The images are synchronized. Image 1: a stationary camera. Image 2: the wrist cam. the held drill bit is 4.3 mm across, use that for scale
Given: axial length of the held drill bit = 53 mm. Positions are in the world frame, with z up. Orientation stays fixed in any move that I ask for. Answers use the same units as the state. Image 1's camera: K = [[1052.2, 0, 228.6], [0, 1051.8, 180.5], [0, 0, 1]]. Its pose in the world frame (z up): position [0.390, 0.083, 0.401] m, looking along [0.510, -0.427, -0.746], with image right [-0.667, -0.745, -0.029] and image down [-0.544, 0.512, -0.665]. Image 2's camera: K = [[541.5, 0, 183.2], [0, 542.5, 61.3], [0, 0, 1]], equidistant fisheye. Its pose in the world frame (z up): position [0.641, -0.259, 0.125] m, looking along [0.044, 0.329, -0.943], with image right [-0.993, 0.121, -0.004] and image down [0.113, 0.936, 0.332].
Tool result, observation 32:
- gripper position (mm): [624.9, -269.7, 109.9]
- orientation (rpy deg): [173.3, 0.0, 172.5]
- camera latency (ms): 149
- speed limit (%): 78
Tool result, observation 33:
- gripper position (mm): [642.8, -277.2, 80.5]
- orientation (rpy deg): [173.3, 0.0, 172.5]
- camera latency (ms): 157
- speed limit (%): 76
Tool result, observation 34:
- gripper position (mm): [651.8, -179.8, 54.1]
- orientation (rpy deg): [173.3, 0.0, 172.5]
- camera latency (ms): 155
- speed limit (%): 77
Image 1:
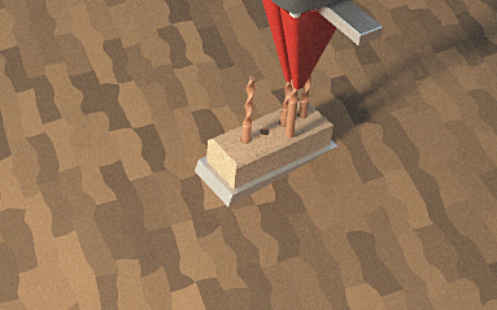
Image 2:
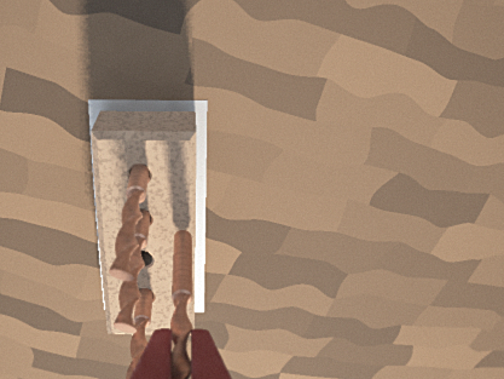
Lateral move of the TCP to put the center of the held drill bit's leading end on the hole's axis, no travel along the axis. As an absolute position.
[662.7, -173.3, 54.9]
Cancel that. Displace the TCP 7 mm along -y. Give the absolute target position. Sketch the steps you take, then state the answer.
Now at [651.8, -179.8, 54.1]
Move by [0.0, -7.0, 0.0]
x: 651.8 + 0.0 = 651.8
y: -179.8 - 7.0 = -186.8
z: 54.1 + 0.0 = 54.1
So: [651.8, -186.8, 54.1]
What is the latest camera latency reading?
155 ms
